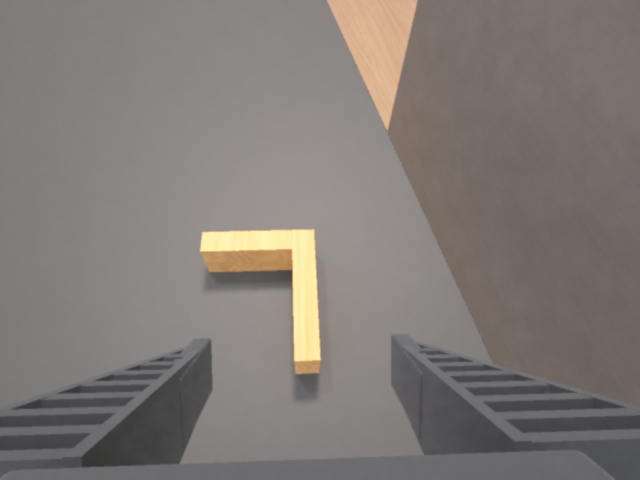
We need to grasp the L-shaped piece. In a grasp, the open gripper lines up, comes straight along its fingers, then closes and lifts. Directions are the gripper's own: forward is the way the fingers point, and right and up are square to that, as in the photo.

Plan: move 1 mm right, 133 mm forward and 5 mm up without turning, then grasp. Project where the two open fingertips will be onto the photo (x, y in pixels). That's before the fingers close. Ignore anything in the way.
(255, 286) and (349, 285)

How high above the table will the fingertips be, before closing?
46 mm

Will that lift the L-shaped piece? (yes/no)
no
